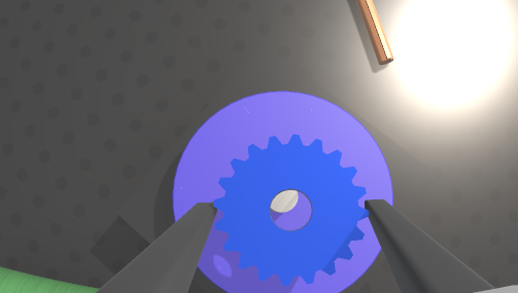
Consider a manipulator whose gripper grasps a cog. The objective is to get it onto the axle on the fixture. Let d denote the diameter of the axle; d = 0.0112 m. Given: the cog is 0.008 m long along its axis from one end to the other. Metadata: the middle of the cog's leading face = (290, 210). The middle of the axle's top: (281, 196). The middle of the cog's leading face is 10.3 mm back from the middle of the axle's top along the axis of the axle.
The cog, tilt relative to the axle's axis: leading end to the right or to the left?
Right
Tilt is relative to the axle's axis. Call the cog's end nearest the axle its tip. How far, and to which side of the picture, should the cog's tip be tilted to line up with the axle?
5° to the left
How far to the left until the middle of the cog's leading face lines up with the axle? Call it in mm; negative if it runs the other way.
2.3
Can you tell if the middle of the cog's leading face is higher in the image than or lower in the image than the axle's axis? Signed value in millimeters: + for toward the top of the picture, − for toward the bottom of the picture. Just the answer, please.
-4.9
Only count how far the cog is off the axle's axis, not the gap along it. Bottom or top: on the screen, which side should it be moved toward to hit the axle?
top
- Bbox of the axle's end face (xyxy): [265, 180, 298, 212]
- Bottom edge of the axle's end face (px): (281, 212)
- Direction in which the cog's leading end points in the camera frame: [-0.03, 0.37, 0.93]
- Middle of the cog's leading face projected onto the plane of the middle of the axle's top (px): (288, 210)
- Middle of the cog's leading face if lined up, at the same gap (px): (283, 195)
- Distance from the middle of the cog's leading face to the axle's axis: 5.4 mm
